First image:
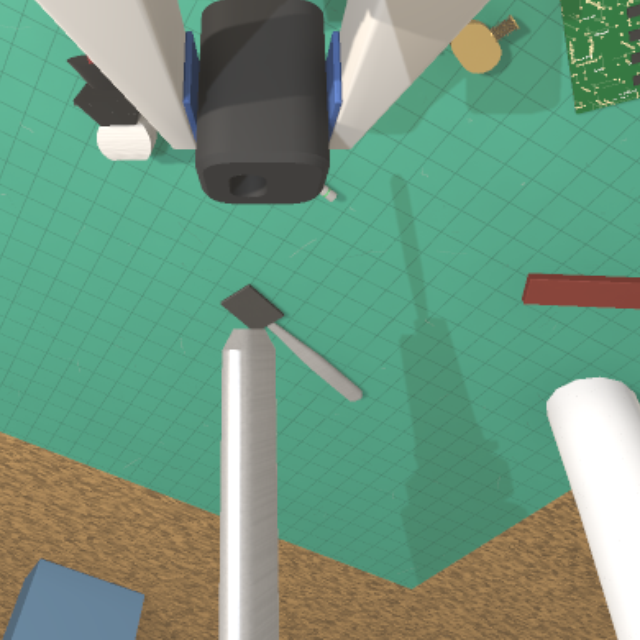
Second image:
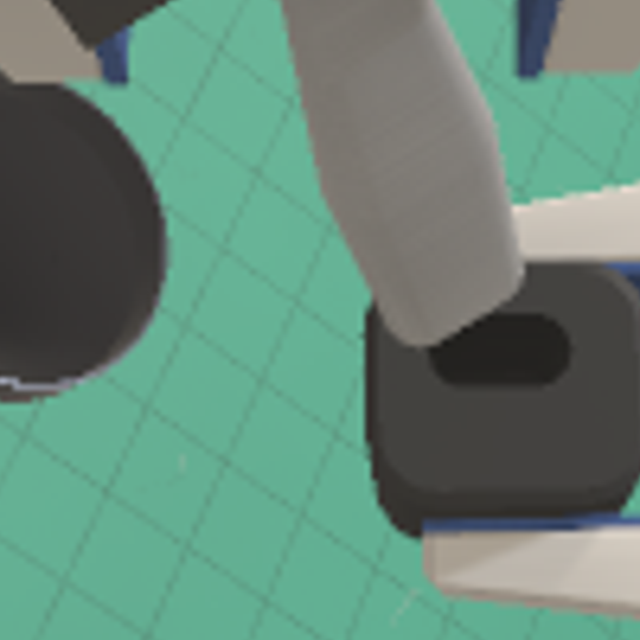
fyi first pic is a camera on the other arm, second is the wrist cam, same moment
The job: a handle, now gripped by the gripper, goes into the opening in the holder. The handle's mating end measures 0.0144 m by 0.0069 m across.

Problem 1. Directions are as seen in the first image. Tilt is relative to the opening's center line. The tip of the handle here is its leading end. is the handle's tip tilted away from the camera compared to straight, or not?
no

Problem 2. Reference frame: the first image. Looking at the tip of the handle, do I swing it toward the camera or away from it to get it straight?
Away

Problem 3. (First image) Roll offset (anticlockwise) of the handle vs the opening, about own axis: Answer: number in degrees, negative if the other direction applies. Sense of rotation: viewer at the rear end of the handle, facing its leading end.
30

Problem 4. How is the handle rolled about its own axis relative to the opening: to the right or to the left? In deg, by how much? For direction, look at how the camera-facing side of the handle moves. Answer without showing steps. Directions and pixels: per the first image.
30 degrees left

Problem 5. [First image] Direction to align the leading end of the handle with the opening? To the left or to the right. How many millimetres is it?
1 mm left

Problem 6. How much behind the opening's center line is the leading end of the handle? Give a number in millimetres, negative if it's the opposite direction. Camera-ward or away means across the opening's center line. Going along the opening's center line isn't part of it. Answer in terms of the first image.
5

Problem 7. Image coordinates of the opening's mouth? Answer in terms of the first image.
(248, 186)

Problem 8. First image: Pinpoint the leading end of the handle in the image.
(249, 329)

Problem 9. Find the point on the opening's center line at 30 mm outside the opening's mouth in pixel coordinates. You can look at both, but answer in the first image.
(246, 332)

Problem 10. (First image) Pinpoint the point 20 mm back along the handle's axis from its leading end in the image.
(249, 436)

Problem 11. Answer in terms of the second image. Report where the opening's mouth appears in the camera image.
(500, 350)

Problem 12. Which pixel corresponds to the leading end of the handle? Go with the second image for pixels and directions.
(457, 299)

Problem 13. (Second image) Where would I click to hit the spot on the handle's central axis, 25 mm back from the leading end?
(437, 241)

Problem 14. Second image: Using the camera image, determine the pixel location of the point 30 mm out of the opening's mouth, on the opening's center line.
(507, 291)

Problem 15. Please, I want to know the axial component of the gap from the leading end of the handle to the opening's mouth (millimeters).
29

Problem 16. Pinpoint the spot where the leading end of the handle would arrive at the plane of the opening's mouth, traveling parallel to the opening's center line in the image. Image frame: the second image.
(455, 355)

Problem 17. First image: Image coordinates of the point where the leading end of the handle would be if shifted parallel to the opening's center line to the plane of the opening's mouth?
(250, 193)

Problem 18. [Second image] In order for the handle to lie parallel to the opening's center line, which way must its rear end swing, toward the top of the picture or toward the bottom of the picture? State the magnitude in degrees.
0 degrees
